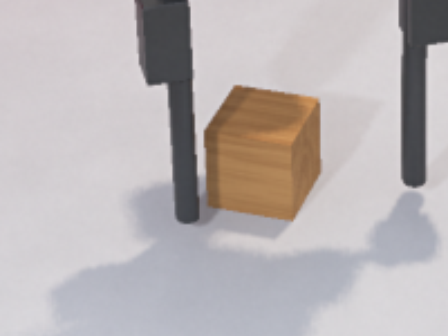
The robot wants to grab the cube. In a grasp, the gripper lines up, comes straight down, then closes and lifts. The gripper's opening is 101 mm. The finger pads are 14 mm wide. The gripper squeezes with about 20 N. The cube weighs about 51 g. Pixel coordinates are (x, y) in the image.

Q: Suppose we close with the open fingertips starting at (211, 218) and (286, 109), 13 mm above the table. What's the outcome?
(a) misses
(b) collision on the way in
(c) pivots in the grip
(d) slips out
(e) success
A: e
